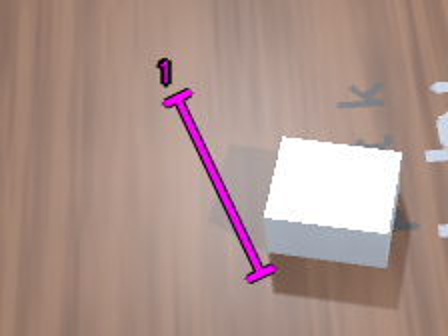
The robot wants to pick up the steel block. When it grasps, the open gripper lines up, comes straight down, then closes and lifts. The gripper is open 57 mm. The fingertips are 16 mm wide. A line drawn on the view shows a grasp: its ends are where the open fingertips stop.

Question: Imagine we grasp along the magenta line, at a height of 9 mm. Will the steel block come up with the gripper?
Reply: No
